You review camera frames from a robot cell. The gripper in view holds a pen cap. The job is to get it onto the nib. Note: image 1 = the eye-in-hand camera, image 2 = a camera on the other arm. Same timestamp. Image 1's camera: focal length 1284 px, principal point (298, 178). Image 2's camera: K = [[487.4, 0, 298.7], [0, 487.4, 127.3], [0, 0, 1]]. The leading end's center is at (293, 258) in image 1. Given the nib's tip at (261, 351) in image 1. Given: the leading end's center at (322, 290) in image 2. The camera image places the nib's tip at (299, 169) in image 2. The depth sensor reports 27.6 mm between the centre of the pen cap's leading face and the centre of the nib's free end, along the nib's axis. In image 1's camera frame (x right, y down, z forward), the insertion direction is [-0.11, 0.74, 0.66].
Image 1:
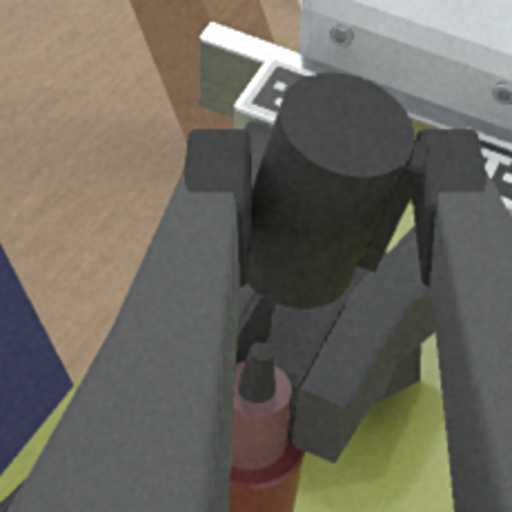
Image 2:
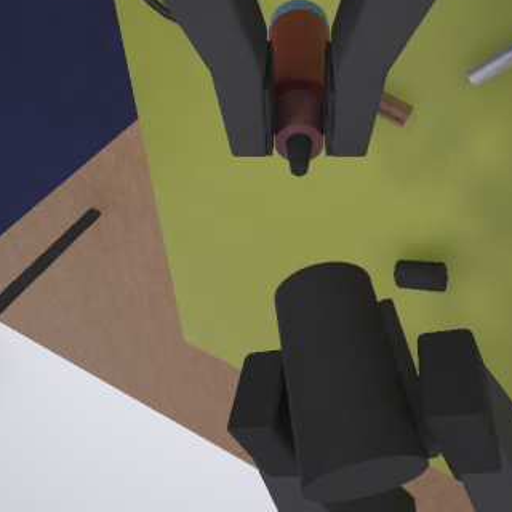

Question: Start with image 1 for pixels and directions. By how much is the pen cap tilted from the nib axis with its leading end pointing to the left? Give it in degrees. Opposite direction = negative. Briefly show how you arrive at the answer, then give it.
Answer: Leading end at (293, 258)
20 mm back along its center line: (329, 169)
If it were straight, that would be at (310, 154)
The difference has a component of 20.9 px to the right
At about 7.48 px/mm, that's 20.9 / 7.48 = 2.8 mm
Its back end leans asin(2.8 / 20) = 8° that way, so its leading end points to the left
Answer: 8
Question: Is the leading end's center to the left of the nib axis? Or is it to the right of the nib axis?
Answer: Right
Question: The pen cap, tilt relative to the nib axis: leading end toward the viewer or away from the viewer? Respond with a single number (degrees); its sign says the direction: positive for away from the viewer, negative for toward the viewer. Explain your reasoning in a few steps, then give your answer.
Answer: Leading end at (293, 258)
20 mm back along its center line: (329, 169)
If it were straight, that would be at (310, 154)
The difference has a component of 10.6 px toward the viewer
At about 4.86 px/mm, that's 10.6 / 4.86 = 2.2 mm
Its back end leans asin(2.2 / 20) = 6° that way, so its leading end points away from the viewer
Answer: 6
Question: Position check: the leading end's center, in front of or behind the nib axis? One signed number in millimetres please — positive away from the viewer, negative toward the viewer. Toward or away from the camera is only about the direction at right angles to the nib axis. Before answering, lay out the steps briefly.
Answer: Image 1: leading end at (293, 258), nib at (261, 351)
Image 2: leading end at (322, 290), nib at (299, 169)
Let g be the gap along the axis, d the offset away from image 1's camera, and s the offset to the right in image 1
s ≈ 2.6 mm
In image 1 it looks 13.8 mm out along the axis: 0.65 g + 0.76 d - 0.01 s = 13.8
In image 2 it looks 21.8 mm out along the axis: 0.67 g - 0.71 d - 0.23 s = 21.8
Solving: g = 27.6 mm, d = -5.5 mm
Answer: -5.5
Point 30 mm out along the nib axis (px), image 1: (281, 217)
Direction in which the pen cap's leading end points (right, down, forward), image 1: [-0.24, 0.64, 0.73]
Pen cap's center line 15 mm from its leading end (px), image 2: (341, 373)
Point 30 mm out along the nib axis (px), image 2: (299, 286)
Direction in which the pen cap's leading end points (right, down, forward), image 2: [-0.17, -0.64, 0.75]
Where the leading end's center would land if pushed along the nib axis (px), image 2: (317, 184)
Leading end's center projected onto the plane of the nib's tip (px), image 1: (274, 380)
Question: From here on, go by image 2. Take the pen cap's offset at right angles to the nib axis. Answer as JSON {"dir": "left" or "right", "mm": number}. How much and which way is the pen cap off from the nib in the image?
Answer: {"dir": "right", "mm": 4.1}
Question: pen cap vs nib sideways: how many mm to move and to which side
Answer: 4.1 mm, left
